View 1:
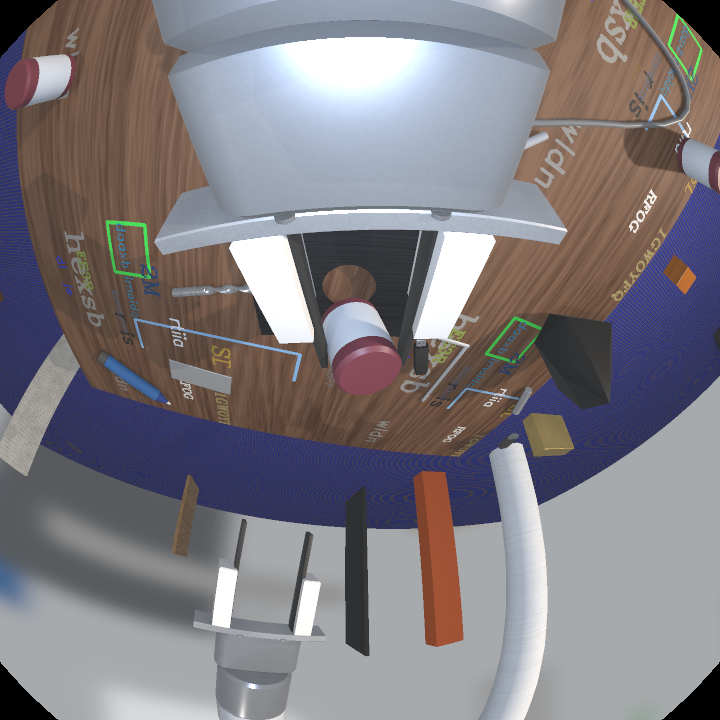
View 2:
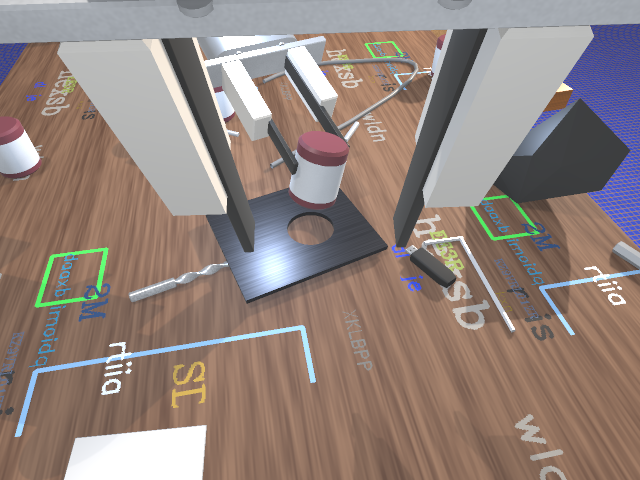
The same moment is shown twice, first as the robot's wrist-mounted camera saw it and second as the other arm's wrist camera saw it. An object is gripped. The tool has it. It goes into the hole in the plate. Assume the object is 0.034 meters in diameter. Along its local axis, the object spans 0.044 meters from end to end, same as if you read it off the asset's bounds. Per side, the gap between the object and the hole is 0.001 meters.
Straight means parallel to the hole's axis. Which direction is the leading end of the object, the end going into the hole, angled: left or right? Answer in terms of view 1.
left

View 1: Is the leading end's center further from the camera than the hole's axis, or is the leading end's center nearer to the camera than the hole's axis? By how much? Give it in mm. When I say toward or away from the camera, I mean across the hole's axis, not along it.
further, 1.8 mm

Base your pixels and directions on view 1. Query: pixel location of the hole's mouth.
(349,288)

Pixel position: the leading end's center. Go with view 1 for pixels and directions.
(348,320)

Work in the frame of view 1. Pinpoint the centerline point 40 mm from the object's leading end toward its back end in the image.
(367,369)

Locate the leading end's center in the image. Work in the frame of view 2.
(311,197)

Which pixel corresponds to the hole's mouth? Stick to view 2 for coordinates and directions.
(310,227)

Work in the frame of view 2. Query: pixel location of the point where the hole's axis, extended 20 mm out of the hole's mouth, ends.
(310,208)

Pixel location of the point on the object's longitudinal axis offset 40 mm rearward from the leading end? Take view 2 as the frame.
(323,146)

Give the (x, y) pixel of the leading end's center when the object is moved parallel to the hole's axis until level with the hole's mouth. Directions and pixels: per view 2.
(312,228)

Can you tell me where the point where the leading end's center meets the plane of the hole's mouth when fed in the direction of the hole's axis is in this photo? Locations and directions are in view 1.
(349,290)
